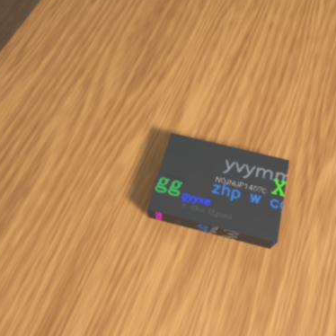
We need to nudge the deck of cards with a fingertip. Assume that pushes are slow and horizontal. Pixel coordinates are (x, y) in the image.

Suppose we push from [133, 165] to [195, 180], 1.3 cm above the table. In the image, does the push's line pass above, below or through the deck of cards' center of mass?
Through it

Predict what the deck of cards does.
It slides along with almost no turn.
